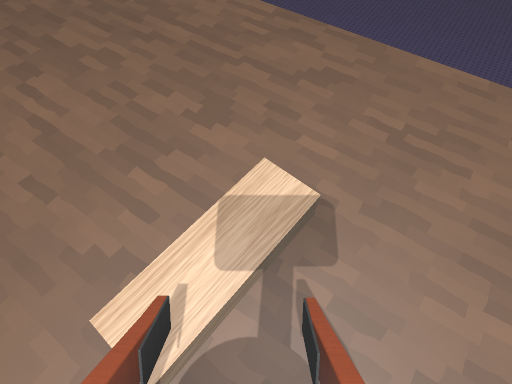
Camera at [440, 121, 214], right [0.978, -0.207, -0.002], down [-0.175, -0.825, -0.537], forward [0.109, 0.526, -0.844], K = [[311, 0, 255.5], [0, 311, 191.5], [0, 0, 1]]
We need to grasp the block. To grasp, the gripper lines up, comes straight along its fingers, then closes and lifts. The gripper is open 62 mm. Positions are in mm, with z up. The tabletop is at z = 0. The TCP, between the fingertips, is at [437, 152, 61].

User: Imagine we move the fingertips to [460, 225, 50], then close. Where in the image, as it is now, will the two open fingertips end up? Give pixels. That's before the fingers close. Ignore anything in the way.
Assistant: [203, 189] and [302, 190]

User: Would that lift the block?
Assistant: No.
